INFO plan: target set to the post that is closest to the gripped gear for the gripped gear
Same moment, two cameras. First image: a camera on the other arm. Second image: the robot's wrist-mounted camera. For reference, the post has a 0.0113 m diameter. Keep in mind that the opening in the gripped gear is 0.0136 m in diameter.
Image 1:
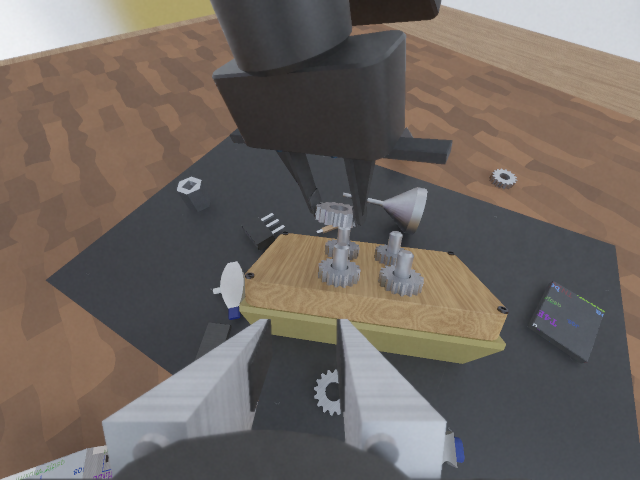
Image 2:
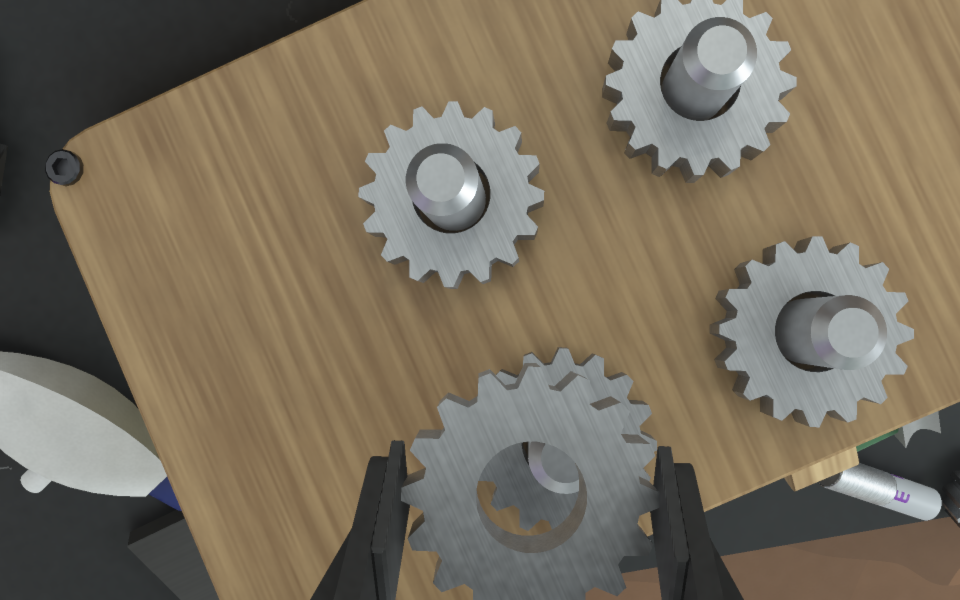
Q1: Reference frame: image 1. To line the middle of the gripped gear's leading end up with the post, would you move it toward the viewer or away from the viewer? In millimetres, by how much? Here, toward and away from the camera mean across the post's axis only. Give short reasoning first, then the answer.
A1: Leading end at (337, 220), post at (342, 244)
Gap along the axis ≈ 17.1 mm
Pushed straight on, it lands at (334, 242)
Its miss has a component of 0.7 px away from the viewer
Scale that way ≈ 0.48 px/mm
Offset = 0.7 / 0.48 = 1.5 mm
Answer: toward, 1.5 mm
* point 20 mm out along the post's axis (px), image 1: (345, 217)
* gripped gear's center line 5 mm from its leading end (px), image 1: (338, 213)
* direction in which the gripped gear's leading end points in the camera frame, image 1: [-0.13, 0.92, 0.38]
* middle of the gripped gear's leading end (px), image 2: (527, 483)
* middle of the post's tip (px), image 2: (565, 458)
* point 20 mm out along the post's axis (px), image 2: (571, 480)
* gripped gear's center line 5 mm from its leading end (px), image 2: (529, 490)
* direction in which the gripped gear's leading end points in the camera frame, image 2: [0.00, 0.02, 1.00]
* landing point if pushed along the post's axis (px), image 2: (528, 464)
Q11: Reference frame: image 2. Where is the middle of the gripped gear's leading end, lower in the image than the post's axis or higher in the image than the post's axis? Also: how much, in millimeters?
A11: lower, 0.9 mm
